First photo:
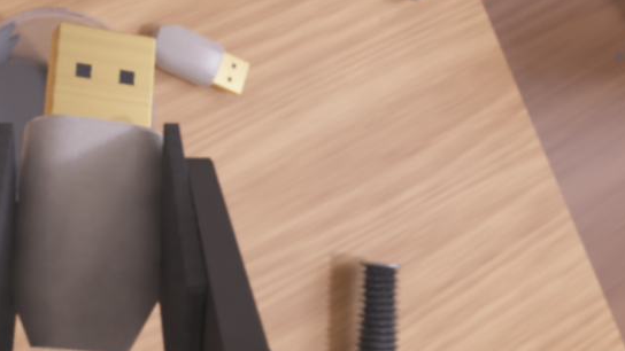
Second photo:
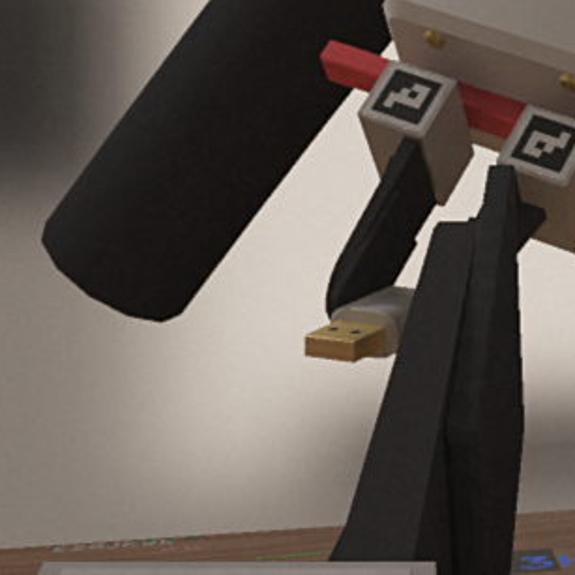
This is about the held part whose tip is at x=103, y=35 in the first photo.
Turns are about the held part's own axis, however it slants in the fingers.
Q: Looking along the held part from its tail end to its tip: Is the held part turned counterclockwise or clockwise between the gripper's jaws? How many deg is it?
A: Clockwise, 15°
